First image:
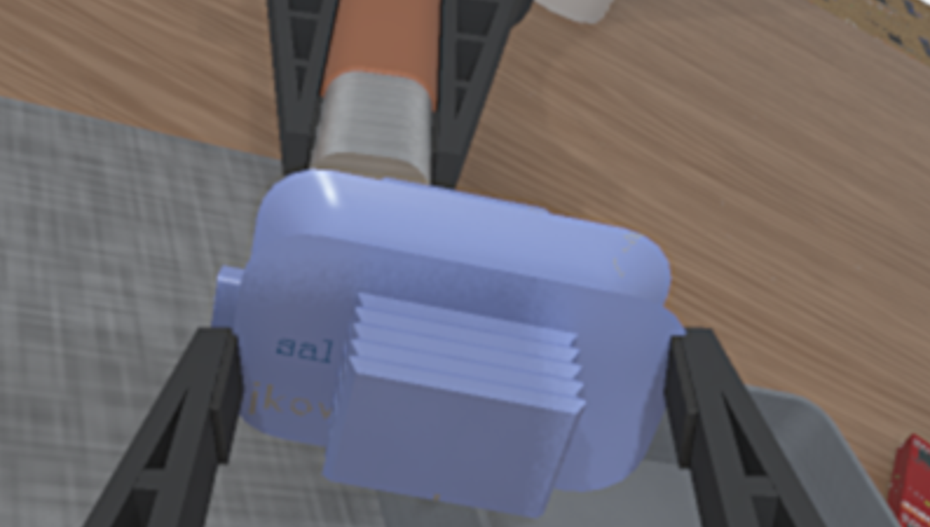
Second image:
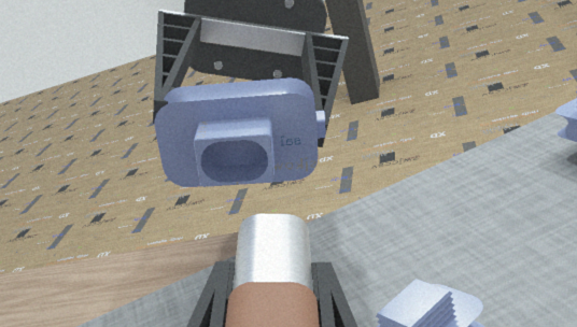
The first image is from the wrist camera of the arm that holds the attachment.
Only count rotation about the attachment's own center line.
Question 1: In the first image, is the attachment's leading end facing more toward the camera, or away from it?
away
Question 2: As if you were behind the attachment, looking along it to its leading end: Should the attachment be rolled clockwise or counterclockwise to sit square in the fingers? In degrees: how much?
13 deg counterclockwise
